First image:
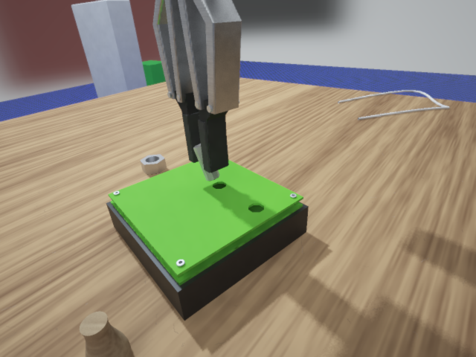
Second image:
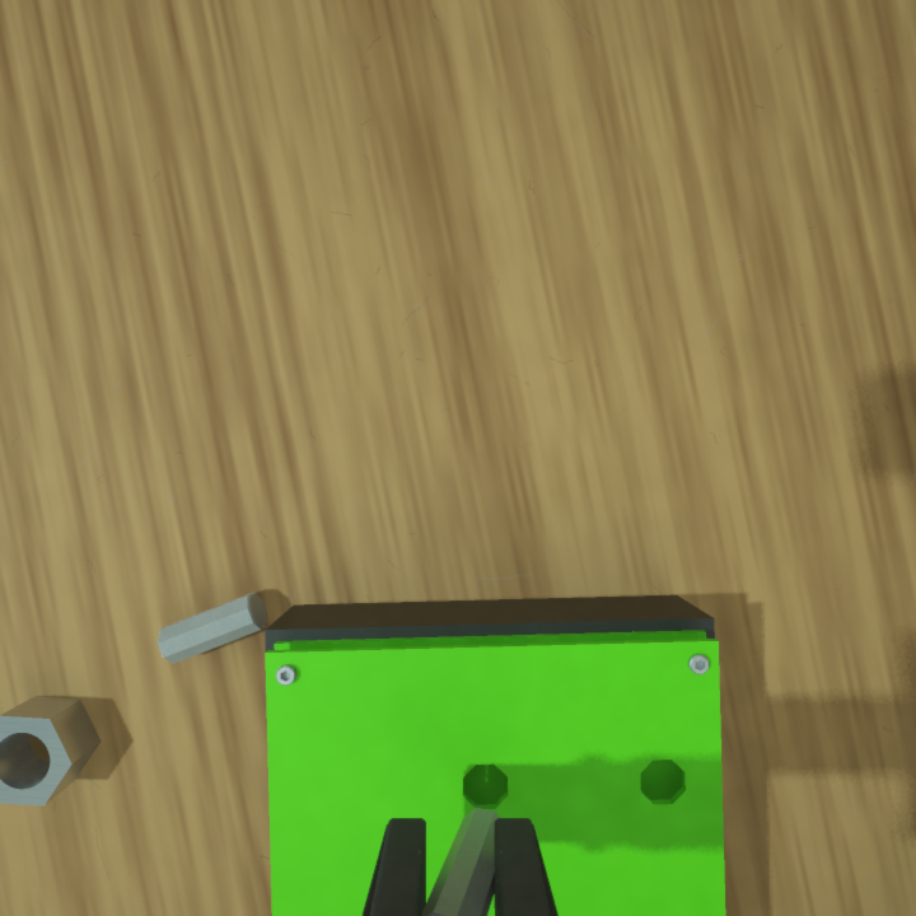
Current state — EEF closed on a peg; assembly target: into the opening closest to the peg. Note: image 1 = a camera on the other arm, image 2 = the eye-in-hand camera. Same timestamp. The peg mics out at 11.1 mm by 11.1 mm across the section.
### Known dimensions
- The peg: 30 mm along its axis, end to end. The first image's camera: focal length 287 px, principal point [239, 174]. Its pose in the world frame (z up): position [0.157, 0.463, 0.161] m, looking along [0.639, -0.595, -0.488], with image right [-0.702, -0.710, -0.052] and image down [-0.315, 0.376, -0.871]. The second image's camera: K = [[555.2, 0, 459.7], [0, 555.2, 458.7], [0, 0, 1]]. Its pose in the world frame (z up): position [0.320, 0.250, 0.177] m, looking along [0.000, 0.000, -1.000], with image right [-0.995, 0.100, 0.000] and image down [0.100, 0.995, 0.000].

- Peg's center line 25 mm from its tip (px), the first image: [202, 150]
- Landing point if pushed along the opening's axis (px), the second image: [485, 806]
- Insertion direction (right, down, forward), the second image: [0.00, 0.00, 1.00]
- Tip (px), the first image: [213, 178]
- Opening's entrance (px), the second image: [485, 786]
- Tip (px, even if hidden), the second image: [486, 829]
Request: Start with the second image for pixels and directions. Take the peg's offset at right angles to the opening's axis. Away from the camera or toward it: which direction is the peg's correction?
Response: Toward the camera.
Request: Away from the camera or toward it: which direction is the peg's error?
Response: Away from the camera.
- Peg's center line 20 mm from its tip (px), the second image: [460, 900]
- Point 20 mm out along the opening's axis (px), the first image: [217, 164]
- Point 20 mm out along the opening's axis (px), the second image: [489, 840]
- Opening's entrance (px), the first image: [219, 185]
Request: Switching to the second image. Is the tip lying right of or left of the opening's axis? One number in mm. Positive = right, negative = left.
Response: -0.5
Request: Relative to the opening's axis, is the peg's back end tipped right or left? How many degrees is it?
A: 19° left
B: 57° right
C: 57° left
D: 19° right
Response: A
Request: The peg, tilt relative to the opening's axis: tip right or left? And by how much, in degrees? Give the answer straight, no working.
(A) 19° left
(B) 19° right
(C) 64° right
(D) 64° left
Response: B
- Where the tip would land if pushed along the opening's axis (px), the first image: [214, 187]
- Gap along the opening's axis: 8.7 mm
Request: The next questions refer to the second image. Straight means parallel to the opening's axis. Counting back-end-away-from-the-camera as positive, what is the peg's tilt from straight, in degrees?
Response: 5 degrees
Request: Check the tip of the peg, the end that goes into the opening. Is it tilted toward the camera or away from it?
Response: Toward the camera
